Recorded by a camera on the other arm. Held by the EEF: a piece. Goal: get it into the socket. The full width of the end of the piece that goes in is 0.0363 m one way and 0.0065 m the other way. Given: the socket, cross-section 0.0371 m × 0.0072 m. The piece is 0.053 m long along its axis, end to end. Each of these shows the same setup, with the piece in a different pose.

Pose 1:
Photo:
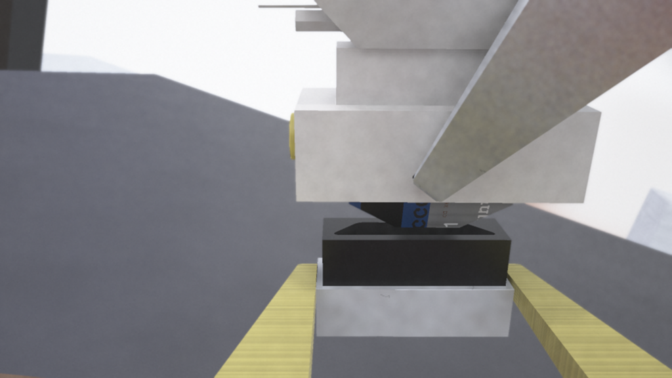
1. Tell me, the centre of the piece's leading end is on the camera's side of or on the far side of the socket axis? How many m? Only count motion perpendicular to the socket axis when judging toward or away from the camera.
Camera's side, 0.001 m
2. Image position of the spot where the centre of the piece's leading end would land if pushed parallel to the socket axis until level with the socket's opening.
(425, 231)

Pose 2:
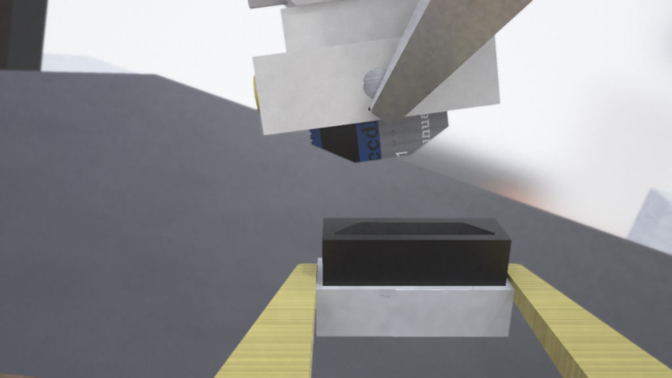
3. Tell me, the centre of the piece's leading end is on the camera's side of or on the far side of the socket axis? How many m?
Far side, 0.021 m
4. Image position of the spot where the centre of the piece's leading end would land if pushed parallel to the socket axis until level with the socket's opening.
(380, 196)

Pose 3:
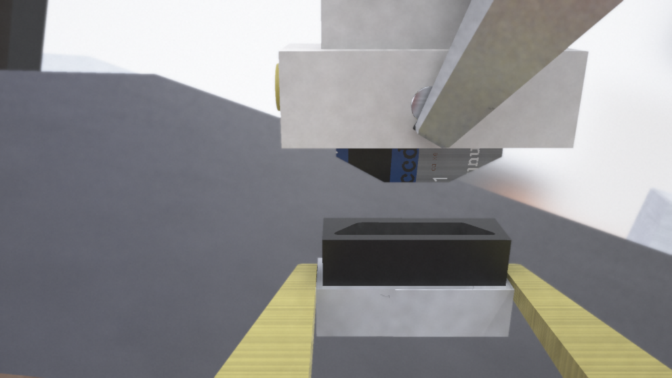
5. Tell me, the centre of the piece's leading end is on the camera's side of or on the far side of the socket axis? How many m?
0.000 m
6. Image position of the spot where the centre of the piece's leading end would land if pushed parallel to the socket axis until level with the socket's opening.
(412, 228)
